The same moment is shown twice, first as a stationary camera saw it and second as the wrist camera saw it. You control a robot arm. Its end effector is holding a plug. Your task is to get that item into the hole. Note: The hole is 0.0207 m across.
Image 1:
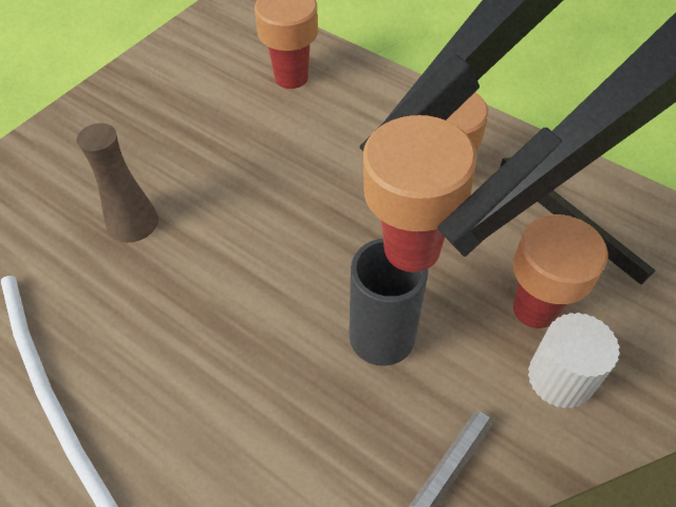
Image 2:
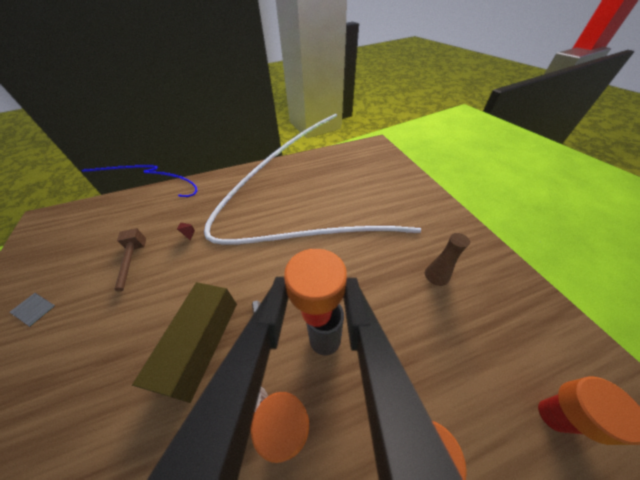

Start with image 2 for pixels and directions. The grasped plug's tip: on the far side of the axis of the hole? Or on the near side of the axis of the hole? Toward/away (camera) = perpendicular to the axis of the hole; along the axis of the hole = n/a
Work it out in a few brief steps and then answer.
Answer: Image 2: leading end at (316, 312), hole at (324, 314)
Image 1: leading end at (412, 248), hole at (389, 268)
Let g be the gap along the axis, d the offset away from image 2's camera, and s the offset to the right in image 2
s ≈ -4.8 mm
In image 2 it looks 1.2 mm out along the axis: 0.39 g + 0.92 d + 0.04 s = 1.2
In image 1 it looks 6.5 mm out along the axis: 0.56 g - 0.58 d + 0.59 s = 6.5
Solving: g = 12.7 mm, d = -3.9 mm
Final answer: Near side
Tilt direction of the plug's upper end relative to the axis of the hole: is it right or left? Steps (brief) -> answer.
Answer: Leading end at (316, 312)
30 mm back along its center line: (315, 284)
If it were straight, that would be at (314, 286)
The difference has a component of 1.7 px right
At about 2.09 px/mm, that's 1.7 / 2.09 = 0.8 mm
Its upper end leans asin(0.8 / 30) = 2° that way, so its leading end points left
Final answer: Right
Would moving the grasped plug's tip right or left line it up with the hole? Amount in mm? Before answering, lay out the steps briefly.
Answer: Leading end at (316, 312), hole at (324, 314)
Gap along the axis ≈ 12.7 mm
Pushed straight in, it lands at (317, 321)
Its miss has a component of 7.7 px left
Scale that way ≈ 1.62 px/mm
Offset = 7.7 / 1.62 = 4.8 mm
Final answer: 4.8 mm right
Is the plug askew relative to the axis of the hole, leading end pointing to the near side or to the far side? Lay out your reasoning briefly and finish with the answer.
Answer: If it were straight, the plug would be seen about 24° from end-on
It's seen about 26° from end-on
Its upper end leans 26 - 24 = 2° to the far side, so its leading end points to the near side
Final answer: Near side
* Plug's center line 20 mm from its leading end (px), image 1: (415, 205)
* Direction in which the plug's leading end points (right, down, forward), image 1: [0.05, 0.58, 0.82]
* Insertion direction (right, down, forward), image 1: [0.00, 0.58, 0.82]
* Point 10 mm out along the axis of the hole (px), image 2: (324, 307)
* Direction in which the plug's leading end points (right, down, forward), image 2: [0.01, 0.67, 0.74]
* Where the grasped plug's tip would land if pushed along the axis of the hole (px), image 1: (408, 272)
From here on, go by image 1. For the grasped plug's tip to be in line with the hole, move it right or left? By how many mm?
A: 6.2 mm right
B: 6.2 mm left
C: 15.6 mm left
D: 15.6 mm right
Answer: B
